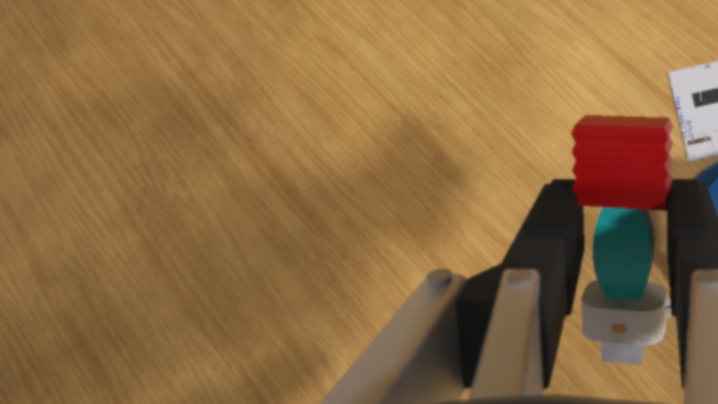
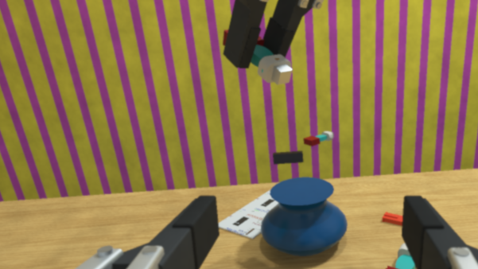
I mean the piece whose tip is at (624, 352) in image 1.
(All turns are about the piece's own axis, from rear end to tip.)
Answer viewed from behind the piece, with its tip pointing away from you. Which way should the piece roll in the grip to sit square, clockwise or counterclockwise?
Counterclockwise

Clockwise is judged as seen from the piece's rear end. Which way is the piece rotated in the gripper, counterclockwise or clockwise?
Clockwise

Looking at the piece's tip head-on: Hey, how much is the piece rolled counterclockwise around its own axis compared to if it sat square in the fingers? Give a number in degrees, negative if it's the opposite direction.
7.8

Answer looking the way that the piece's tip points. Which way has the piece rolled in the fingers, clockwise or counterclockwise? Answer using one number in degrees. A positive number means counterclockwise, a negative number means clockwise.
-7.8
